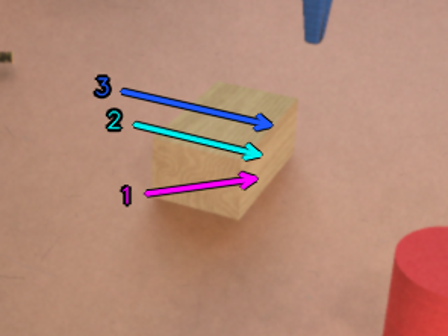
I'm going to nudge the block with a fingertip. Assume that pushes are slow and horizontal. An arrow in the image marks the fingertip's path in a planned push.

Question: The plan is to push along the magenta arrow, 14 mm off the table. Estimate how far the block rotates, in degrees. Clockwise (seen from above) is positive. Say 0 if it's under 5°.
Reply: -28
